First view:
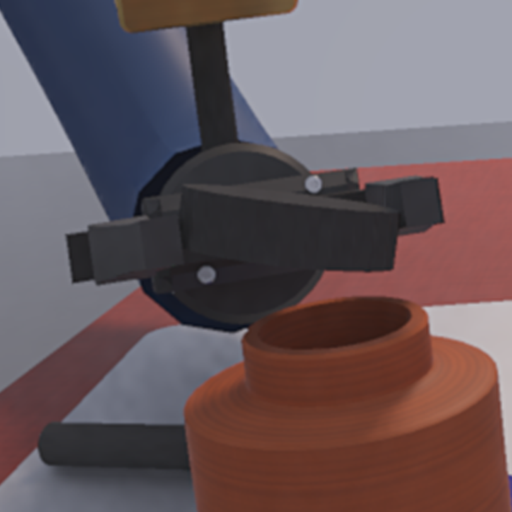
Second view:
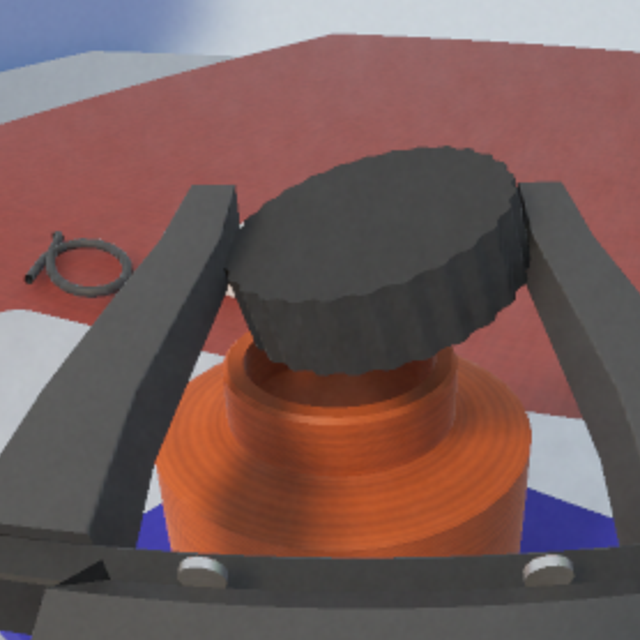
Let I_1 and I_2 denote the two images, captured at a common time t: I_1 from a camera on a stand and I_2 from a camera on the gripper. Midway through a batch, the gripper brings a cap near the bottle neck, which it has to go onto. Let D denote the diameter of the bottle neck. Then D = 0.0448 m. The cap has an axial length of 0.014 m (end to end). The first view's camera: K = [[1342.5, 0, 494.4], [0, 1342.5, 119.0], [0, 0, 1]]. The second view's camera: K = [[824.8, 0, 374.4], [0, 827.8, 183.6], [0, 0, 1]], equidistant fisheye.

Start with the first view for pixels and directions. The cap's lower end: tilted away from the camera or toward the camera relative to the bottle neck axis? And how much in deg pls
9° toward
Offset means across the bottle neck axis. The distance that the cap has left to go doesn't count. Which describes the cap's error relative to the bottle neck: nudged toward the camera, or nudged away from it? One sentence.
It's nudged away from the camera.
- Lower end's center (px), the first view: (285, 256)
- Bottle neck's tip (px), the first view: (335, 323)
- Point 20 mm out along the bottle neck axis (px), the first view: (325, 242)
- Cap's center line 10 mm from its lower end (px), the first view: (291, 214)
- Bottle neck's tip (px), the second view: (339, 355)
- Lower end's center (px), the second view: (387, 281)
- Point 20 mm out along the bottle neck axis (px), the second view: (336, 258)
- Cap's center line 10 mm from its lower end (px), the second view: (372, 233)
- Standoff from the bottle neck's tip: 17 mm
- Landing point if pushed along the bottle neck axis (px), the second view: (388, 366)
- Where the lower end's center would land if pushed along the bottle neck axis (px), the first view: (294, 325)
